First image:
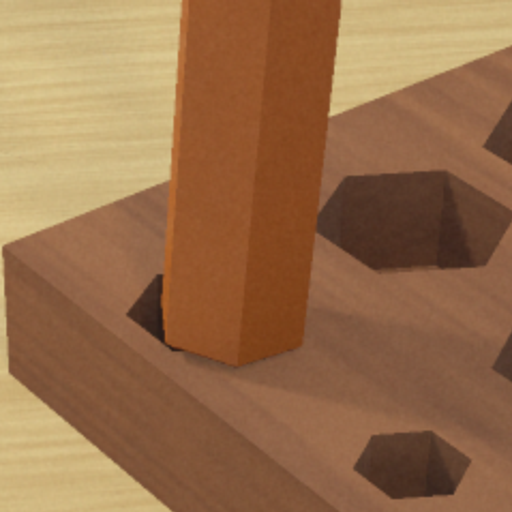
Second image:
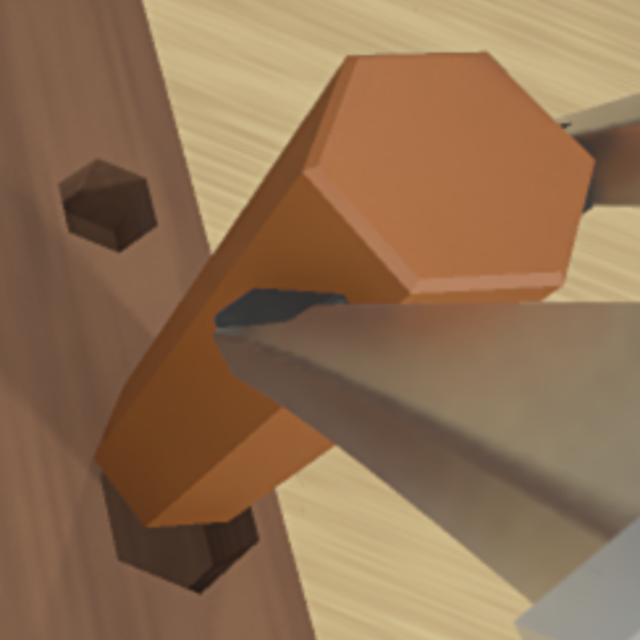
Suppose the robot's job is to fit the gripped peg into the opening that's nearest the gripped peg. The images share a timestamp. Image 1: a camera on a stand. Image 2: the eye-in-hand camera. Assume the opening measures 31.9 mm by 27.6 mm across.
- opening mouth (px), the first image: (204, 309)
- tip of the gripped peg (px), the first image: (230, 327)
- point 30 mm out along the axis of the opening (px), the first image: (206, 178)
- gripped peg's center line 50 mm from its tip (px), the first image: (251, 95)
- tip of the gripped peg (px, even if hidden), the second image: (173, 453)
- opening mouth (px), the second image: (179, 506)
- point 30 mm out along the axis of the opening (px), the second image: (240, 462)
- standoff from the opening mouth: 1.2 mm
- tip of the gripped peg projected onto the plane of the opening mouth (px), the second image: (171, 455)
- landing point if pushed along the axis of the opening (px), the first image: (230, 332)
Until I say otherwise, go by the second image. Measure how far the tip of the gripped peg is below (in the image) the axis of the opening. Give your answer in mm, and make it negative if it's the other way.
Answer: -9.7
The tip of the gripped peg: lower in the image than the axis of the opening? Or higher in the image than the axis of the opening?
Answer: higher
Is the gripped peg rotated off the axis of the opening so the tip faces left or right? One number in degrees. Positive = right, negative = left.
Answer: 4
